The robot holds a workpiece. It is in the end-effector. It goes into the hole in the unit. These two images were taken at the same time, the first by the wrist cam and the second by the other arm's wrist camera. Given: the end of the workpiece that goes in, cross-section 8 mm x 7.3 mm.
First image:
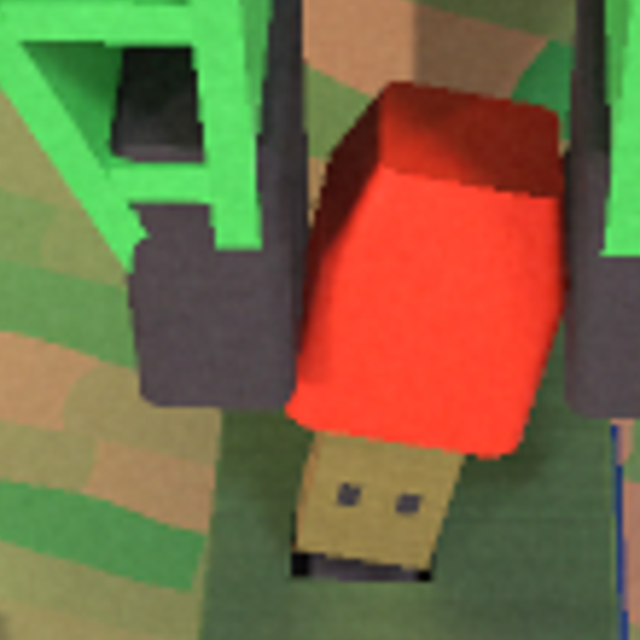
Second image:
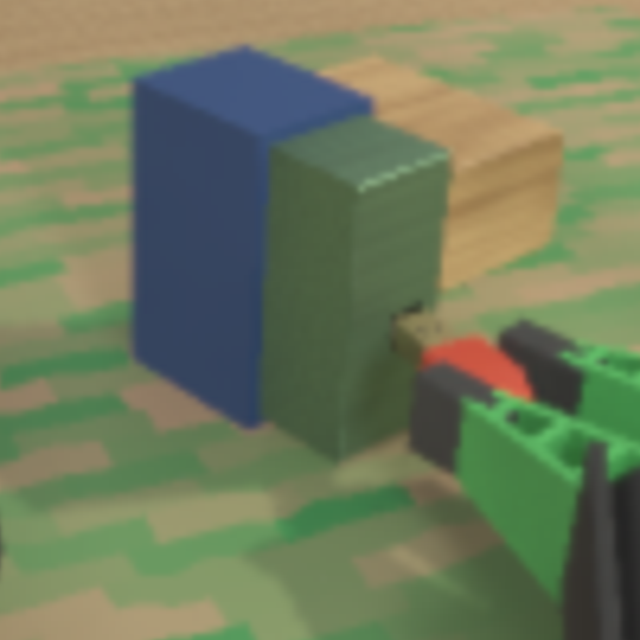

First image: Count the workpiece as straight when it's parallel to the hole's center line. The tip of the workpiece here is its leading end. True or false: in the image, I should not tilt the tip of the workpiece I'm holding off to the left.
True
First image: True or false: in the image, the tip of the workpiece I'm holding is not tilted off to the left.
False
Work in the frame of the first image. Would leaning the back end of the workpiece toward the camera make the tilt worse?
No
